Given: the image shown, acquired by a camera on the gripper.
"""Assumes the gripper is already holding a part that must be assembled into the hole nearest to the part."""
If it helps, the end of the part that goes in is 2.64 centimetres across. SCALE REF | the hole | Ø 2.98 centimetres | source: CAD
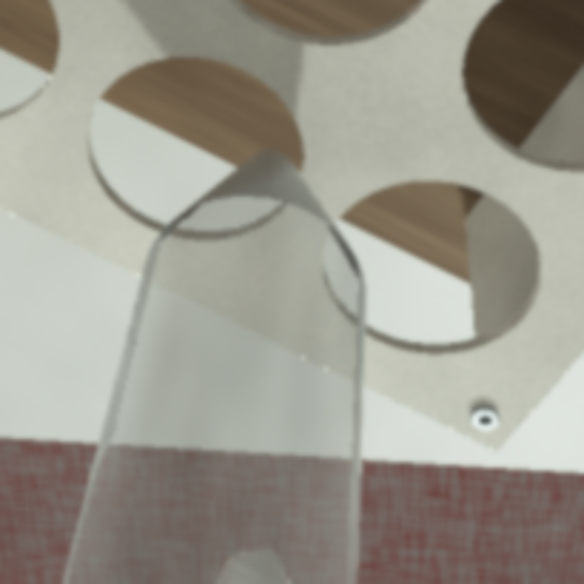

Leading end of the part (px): [270, 170]
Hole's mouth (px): [194, 151]
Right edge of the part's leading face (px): [294, 175]
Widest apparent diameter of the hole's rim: 219 px
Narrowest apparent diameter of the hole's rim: 180 px
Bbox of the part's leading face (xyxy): [246, 150, 295, 190]
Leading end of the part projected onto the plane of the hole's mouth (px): [271, 163]

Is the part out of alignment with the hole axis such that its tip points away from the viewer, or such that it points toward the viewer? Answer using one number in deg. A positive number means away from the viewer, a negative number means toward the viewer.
0.0

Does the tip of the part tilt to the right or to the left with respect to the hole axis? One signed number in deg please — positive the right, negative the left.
0.0
